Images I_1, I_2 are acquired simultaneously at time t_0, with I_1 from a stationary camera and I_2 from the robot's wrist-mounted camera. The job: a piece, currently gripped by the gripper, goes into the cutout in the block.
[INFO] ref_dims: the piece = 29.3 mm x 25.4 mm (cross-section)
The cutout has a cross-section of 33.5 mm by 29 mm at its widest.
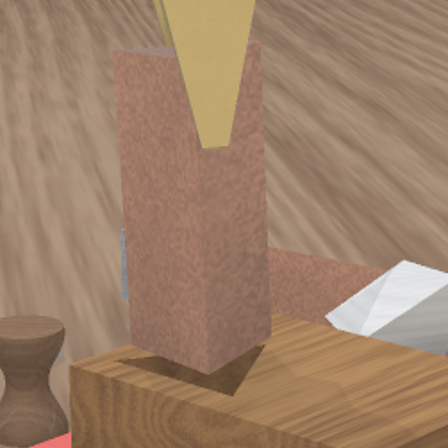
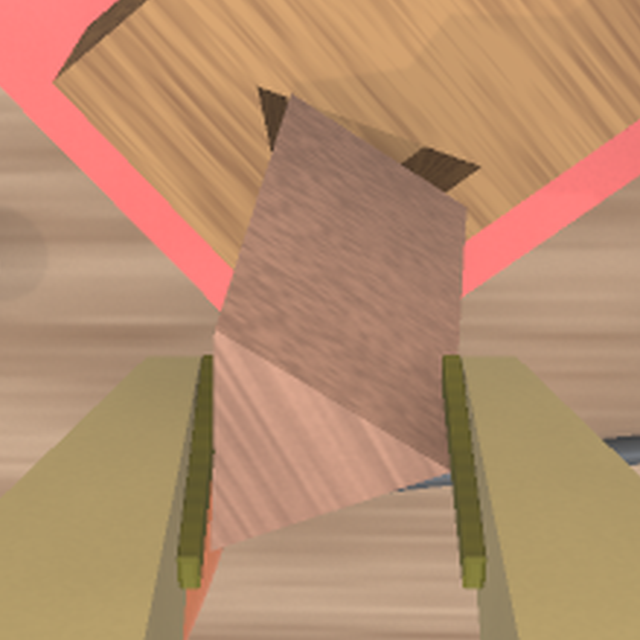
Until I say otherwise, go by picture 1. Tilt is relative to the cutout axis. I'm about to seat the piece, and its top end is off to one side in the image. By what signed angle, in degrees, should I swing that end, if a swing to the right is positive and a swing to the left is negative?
2°
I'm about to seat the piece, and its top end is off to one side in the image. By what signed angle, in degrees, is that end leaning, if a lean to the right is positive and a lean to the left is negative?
-2°
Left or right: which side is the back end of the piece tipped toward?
Left
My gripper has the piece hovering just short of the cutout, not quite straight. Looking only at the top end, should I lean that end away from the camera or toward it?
Toward the camera.
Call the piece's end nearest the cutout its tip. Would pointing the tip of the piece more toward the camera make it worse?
Yes
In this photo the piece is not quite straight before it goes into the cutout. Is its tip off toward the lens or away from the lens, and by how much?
Toward the lens, 2°
